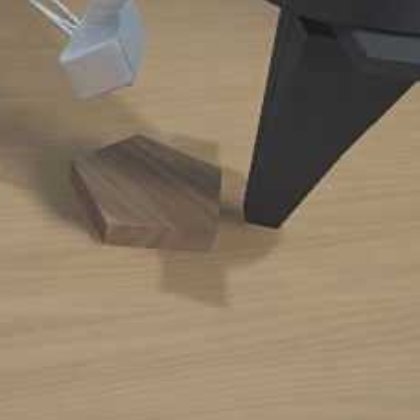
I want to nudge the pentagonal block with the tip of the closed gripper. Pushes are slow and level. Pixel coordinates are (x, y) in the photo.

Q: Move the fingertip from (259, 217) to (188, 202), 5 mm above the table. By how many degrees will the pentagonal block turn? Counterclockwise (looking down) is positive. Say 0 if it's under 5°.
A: 0

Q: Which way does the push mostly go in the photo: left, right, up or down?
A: left
